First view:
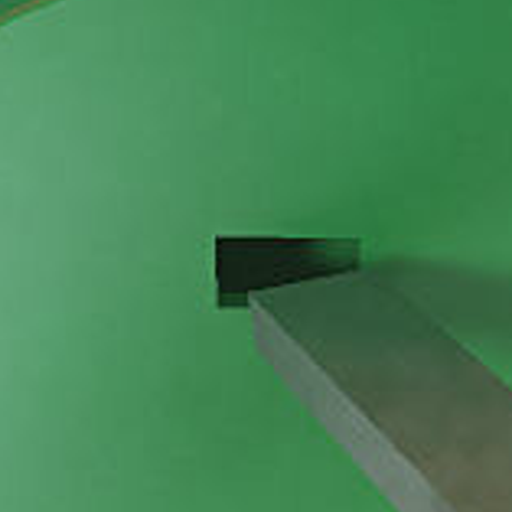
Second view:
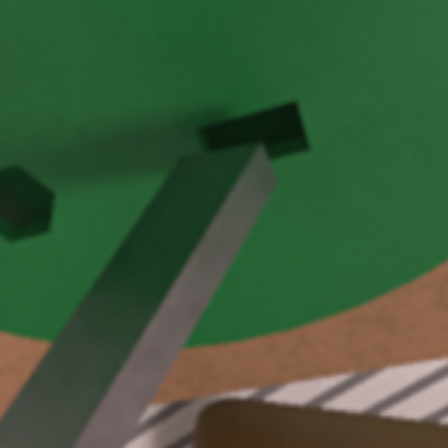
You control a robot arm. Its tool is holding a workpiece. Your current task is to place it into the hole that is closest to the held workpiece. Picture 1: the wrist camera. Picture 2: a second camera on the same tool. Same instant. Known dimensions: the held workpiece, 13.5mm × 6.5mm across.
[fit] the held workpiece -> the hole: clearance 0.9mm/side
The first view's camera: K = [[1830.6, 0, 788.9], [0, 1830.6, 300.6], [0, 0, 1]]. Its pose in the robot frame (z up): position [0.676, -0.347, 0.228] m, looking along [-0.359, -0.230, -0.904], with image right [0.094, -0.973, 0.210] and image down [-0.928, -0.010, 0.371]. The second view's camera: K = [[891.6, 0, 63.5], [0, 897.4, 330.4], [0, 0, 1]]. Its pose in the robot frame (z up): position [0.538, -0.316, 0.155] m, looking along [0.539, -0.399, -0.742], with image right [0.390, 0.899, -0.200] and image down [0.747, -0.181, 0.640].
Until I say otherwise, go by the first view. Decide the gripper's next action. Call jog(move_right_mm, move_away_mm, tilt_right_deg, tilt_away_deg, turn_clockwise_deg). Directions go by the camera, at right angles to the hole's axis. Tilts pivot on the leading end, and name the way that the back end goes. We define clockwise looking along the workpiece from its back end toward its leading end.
jog(-3.1, -0.5, -20, 4, 6)
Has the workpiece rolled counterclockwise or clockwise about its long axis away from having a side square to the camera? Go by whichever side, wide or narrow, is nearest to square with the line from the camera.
Clockwise
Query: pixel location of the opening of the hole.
x=288, y=273
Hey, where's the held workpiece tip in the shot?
x=314, y=308
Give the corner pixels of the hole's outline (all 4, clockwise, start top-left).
x=215, y=236, x=359, y=238, x=359, y=308, x=216, y=307
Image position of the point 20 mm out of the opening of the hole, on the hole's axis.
x=280, y=343
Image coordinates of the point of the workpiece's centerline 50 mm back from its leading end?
x=503, y=494
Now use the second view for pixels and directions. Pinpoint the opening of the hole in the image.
x=252, y=139
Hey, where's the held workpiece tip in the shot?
x=228, y=168
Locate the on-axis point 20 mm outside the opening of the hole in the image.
x=246, y=211
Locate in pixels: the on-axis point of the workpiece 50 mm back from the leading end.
x=63, y=428
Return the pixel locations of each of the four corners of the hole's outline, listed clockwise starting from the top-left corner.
x=195, y=128, x=296, y=100, x=310, y=150, x=211, y=175
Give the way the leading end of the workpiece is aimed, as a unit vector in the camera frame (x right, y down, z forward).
[0.48, -0.69, 0.54]
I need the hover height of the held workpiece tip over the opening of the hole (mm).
8.5 mm
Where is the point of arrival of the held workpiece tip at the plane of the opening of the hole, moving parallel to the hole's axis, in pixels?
x=231, y=140
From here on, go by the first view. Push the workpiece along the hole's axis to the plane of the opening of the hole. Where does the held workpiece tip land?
x=316, y=279
